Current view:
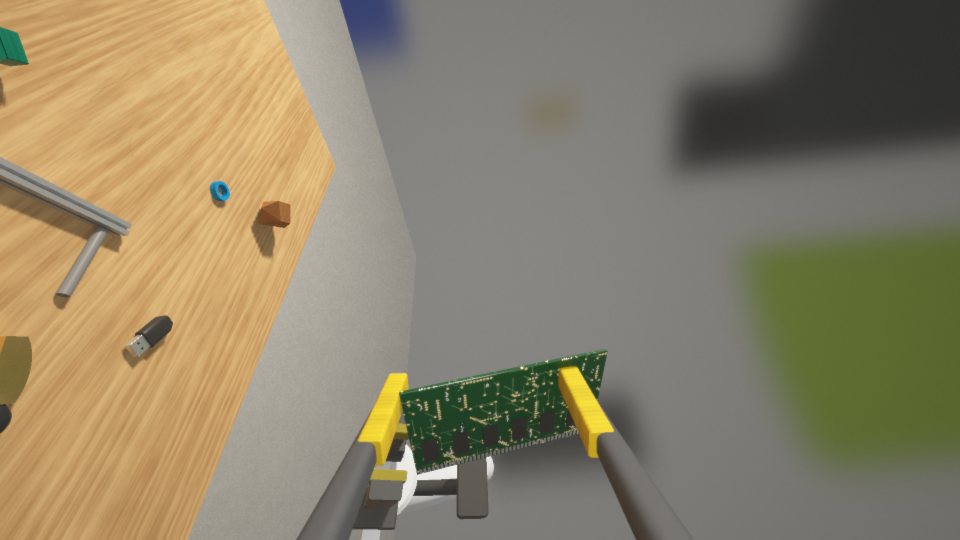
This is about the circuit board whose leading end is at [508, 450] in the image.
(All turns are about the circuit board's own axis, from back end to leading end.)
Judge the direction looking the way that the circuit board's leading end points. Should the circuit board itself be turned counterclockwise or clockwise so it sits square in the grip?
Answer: Clockwise
